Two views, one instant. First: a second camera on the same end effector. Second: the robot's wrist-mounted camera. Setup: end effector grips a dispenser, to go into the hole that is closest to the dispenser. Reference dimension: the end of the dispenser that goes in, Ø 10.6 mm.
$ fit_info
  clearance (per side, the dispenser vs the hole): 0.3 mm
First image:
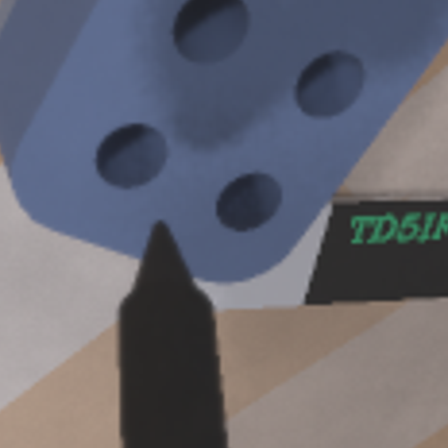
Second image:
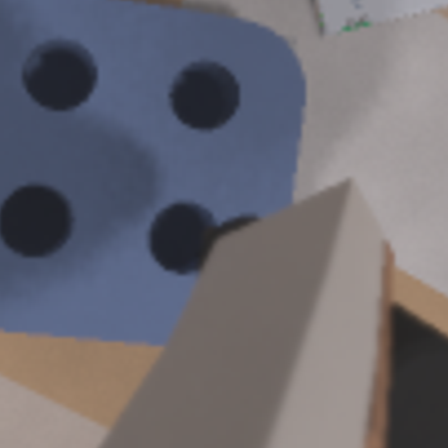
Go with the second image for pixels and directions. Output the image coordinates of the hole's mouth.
(184, 237)

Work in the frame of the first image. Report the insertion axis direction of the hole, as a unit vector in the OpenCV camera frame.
[-0.29, -0.71, 0.64]

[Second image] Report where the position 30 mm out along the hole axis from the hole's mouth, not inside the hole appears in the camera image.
(212, 243)

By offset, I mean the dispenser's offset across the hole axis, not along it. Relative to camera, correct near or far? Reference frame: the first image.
Near

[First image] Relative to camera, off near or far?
Far

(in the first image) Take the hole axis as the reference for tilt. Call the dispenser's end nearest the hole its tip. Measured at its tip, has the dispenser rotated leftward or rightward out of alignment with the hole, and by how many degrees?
Rightward, 13°

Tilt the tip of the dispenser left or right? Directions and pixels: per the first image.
Left

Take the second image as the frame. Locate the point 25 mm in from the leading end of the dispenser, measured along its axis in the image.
(260, 275)

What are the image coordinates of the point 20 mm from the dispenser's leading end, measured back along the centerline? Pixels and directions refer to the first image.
(166, 325)

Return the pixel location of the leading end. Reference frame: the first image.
(160, 226)

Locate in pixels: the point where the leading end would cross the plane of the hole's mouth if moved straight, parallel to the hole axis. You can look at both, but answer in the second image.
(194, 232)

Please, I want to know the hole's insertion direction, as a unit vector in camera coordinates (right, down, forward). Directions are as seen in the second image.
[-0.30, 0.13, 0.94]

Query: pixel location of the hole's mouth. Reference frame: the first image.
(131, 156)

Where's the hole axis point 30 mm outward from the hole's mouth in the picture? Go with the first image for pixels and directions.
(188, 282)

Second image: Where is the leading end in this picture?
(208, 234)

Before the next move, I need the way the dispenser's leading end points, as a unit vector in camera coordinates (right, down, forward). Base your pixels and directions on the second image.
[-0.42, -0.06, 0.91]

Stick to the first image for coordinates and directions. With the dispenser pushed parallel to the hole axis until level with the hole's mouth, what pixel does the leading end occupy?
(133, 166)
